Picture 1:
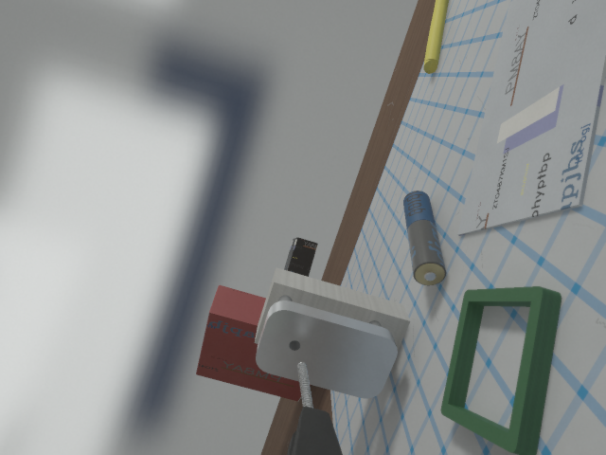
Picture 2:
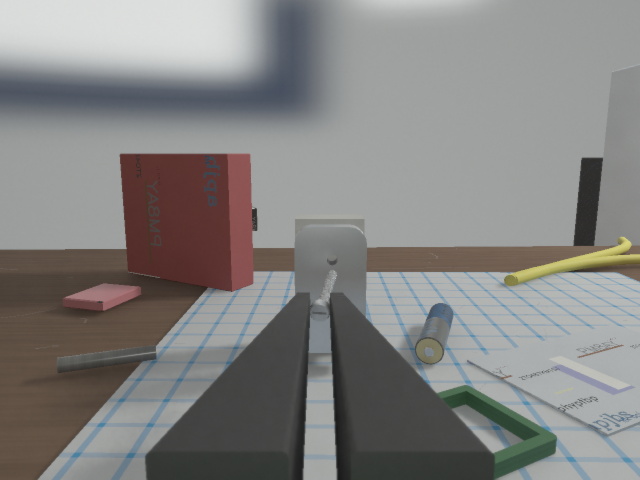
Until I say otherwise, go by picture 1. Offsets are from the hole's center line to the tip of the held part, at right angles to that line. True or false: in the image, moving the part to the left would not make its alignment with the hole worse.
True
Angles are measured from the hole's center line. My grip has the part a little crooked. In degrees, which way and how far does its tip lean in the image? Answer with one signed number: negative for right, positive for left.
7°
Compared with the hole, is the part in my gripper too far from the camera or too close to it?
It's too far from the camera.
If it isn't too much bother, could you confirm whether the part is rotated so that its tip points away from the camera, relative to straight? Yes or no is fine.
No
